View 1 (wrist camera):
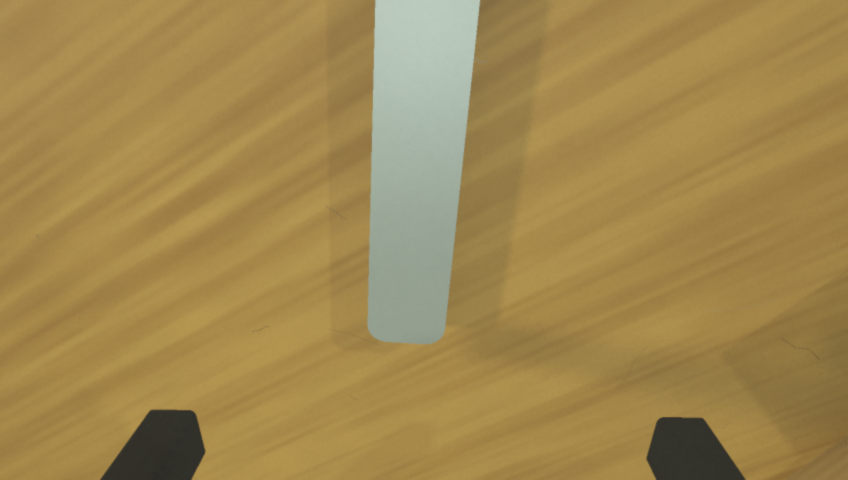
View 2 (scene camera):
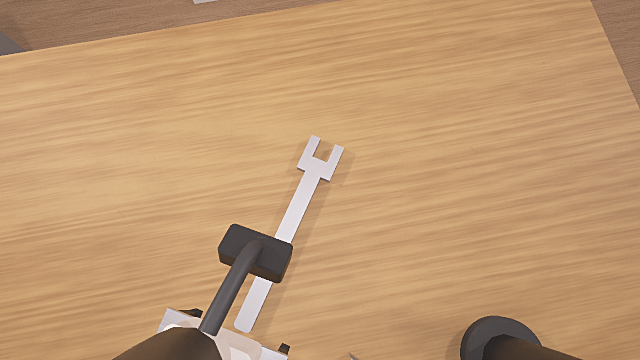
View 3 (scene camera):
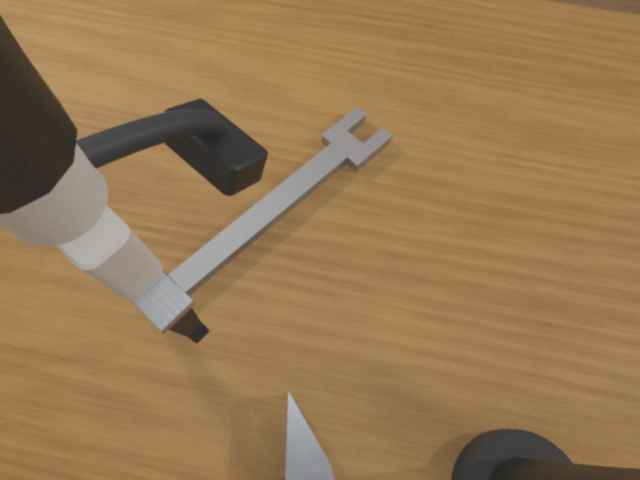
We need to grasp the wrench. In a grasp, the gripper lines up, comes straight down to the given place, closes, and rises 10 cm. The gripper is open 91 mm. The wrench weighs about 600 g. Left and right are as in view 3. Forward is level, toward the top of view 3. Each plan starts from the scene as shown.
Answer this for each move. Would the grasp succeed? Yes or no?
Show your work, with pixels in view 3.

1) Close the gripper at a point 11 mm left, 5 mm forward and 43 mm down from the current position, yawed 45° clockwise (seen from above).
Open fingertips: (161, 243) and (150, 352)
Their height above the table: 7 mm
Way in: clear.
The fingers overlap it by 6 mm from their tips.
They only catch its edge, so the first finger pushes it aside.
Answer: No

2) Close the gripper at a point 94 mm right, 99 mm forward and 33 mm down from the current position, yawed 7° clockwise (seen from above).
Open fingertips: (257, 155) and (322, 225)
Their height above the table: 17 mm
Way in: clear.
Between the pads: nothing. They close 5 mm short of it.
Answer: No

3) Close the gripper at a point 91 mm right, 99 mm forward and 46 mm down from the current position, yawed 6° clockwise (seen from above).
Open fingertips: (255, 164) and (319, 231)
Their height above the table: 4 mm
Way in: clear.
The fingers overlap it by 9 mm from their tips.
Width at the pads: 21 mm
Once gripped, the pads press on it head-on.
Weight: about 600 g
Center of mass: (286, 196), 1 mm horizontally from the middle of where it's gripped
The pads can hold that.
Answer: Yes

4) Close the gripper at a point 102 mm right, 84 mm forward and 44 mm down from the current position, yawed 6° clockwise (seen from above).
Open fingertips: (266, 176) and (332, 245)
Their height above the table: 6 mm
Way in: clear.
The fingers overlap it by 7 mm from their tips.
Width at the pads: 21 mm
Once gripped, the pads press on it head-on.
Weight: about 600 g
Center of mass: (286, 196), 1 mm horizontally from the middle of where it's gripped
The pads can hold that.
Answer: Yes

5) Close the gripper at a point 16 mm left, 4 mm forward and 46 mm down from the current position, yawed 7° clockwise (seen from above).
Open fingertips: (121, 257) and (182, 340)
Their height above the table: 4 mm
Way in: clear.
The fingers overlap it by 8 mm from their tips.
They only catch its edge, so the first finger pushes it aside.
Answer: No

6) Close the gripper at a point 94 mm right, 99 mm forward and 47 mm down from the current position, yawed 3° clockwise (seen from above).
Open fingertips: (256, 166) and (325, 230)
Their height above the table: 2 mm
Way in: clear.
The fingers overlap it by 10 mm from their tips.
Width at the pads: 21 mm
Once gripped, the pads press on it head-on.
Weight: about 600 g
Center of mass: (286, 196), 3 mm horizontally from the middle of where it's gripped
The pads can hold that.
Answer: Yes

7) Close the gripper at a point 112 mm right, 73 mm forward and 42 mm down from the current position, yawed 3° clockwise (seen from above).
Open fingertips: (273, 187) and (346, 255)
Their height above the table: 8 mm
Way in: clear.
The fingers overlap it by 5 mm from their tips.
Width at the pads: 21 mm
Once gripped, the pads press on it head-on.
Weight: about 600 g
Center of mass: (286, 196), 3 mm horizontally from the middle of where it's gripped
The pads can hold that.
Answer: Yes

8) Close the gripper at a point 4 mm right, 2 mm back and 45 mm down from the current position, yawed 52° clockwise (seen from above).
Open fingertips: (162, 362) and (185, 252)
Their height above the table: 5 mm
Way in: clear.
The fingers overlap it by 8 mm from their tips.
They meet a corner or a slope.
That's too steep for friction to hold.
Answer: No
